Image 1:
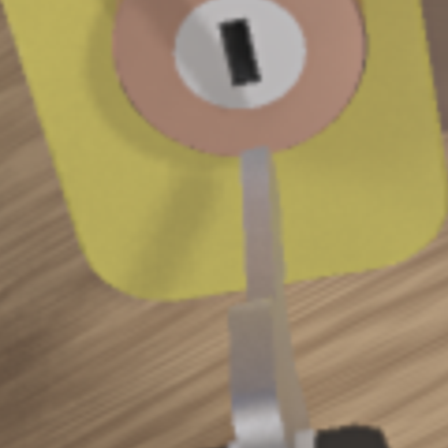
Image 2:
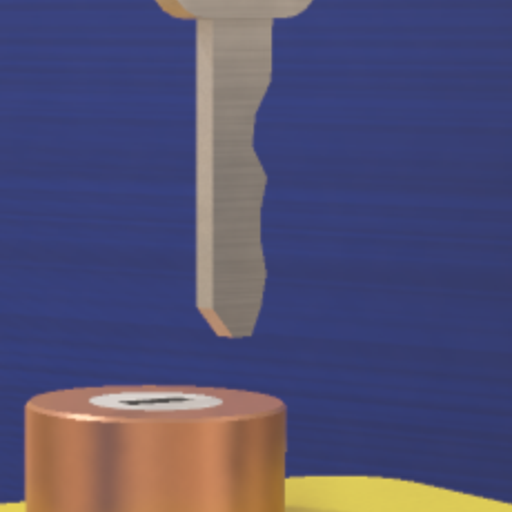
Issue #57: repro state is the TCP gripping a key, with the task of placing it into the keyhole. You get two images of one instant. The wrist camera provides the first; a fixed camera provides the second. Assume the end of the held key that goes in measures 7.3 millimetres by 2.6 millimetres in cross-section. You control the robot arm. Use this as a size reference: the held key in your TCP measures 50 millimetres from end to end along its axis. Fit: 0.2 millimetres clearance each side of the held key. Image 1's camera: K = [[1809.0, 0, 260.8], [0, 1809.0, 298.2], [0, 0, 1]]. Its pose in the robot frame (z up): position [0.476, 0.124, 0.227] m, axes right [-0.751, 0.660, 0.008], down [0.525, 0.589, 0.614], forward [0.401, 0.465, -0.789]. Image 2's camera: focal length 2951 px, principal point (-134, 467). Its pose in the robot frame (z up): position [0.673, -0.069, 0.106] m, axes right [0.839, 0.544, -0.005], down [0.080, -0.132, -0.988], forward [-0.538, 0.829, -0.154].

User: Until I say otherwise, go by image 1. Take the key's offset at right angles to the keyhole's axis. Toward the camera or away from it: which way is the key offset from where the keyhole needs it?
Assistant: Away
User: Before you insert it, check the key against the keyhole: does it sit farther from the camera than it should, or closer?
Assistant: Farther
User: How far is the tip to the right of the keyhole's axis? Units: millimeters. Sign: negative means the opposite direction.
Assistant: 2.0
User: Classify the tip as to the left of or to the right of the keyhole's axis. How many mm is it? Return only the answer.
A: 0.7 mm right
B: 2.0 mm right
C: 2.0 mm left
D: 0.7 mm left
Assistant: B
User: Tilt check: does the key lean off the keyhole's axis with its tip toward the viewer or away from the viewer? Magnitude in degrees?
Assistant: 0°
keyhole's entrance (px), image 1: (239, 52)
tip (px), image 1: (260, 161)
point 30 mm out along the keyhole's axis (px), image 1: (239, 224)
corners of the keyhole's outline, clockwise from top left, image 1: (217, 22), (247, 17), (261, 82), (232, 87)
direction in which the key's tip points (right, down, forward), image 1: [-0.03, -0.61, 0.79]
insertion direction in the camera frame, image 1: [-0.01, -0.61, 0.79]
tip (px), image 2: (234, 335)
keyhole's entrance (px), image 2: (155, 401)
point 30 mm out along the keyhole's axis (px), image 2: (158, 100)
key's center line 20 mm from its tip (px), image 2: (234, 137)
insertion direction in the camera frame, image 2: [0.00, 0.99, 0.15]
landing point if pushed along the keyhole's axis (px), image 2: (233, 395)
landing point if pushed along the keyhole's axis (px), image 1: (260, 129)
